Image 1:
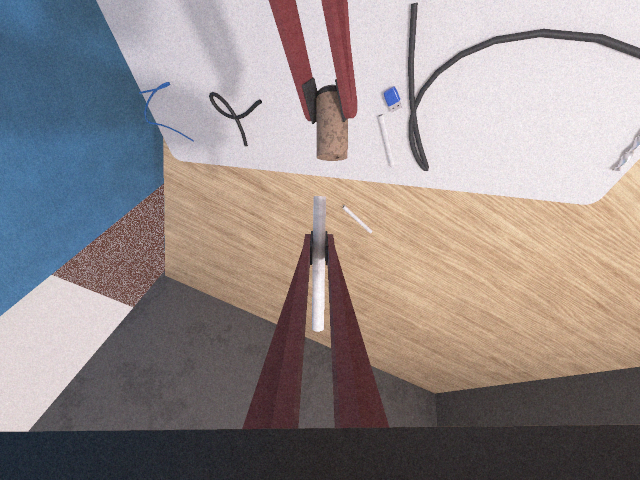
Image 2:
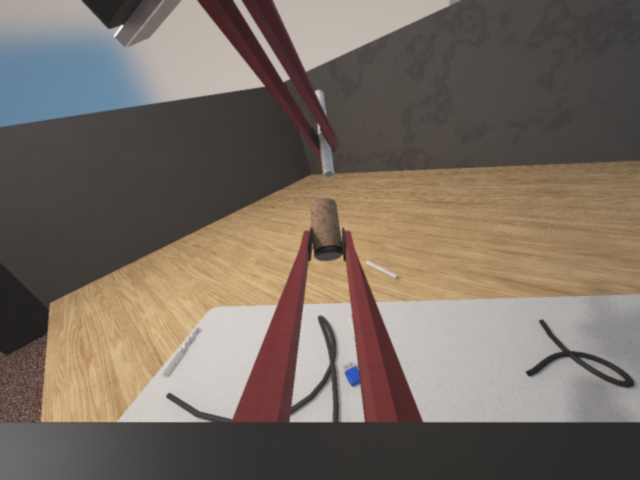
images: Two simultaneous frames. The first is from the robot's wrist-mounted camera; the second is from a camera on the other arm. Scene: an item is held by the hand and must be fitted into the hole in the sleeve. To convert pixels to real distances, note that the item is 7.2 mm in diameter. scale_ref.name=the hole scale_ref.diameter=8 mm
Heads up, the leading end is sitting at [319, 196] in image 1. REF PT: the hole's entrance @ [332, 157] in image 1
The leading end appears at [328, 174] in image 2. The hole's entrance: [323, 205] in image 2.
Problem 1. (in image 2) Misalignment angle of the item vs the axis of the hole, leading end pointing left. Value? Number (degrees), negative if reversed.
1
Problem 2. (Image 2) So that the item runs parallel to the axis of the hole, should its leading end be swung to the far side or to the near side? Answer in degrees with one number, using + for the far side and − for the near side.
0
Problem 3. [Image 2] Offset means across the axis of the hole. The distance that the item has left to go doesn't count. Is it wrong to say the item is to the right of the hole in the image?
No
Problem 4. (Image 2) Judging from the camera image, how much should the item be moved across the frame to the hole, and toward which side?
6.2 mm toward the left
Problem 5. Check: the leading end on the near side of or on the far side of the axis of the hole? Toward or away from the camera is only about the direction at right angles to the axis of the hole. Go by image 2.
near side
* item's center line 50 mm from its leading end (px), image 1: [318, 282]
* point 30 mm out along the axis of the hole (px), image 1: [331, 211]
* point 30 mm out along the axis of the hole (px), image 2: [318, 168]
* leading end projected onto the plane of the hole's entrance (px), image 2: [332, 202]
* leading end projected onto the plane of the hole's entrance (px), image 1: [319, 157]
